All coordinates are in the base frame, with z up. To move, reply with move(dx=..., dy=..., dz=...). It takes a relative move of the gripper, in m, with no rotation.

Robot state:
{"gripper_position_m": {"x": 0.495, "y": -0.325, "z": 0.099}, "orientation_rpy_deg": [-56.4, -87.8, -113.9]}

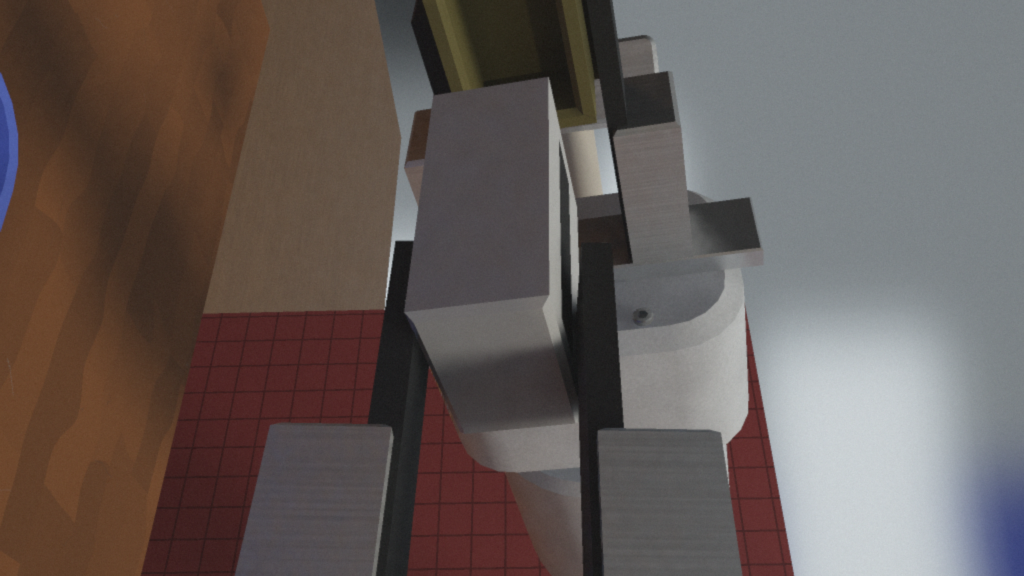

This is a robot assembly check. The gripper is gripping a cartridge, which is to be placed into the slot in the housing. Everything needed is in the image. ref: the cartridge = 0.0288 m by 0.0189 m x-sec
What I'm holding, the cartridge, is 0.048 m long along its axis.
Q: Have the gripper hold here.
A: move(dx=0.000, dy=0.000, dz=0.000)
